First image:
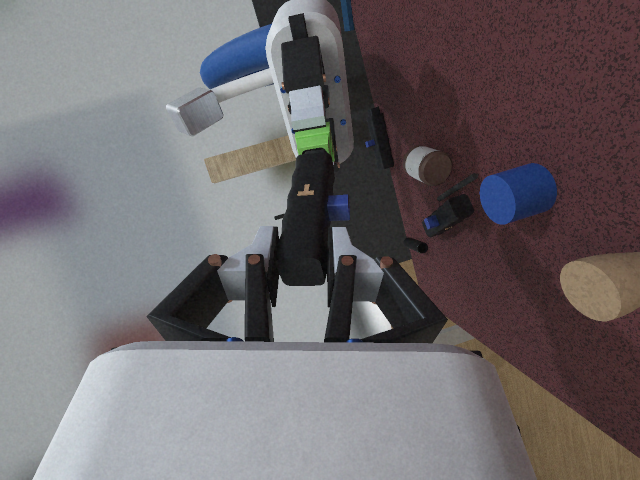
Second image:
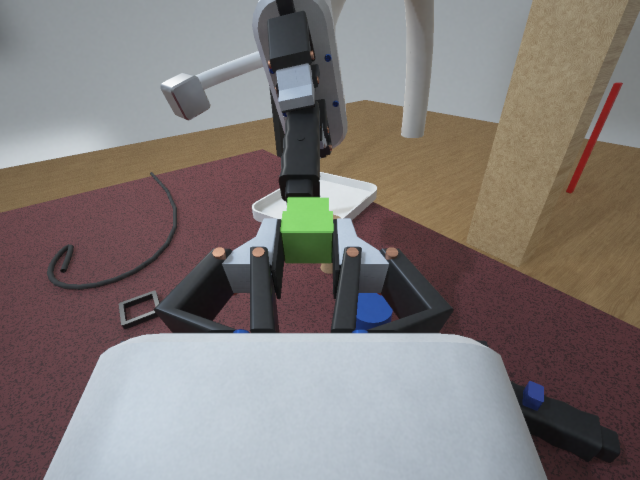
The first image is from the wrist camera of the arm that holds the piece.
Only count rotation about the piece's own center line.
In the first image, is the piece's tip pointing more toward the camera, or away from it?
away
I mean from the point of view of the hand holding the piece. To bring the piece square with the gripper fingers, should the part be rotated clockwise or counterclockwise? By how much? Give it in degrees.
clockwise, 10.0 degrees
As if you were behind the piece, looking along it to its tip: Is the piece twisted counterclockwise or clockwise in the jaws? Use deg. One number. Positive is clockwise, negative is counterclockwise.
-10.0
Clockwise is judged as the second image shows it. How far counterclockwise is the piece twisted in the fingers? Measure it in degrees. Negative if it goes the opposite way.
-10.0
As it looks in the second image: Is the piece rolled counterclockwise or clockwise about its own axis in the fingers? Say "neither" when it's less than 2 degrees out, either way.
clockwise
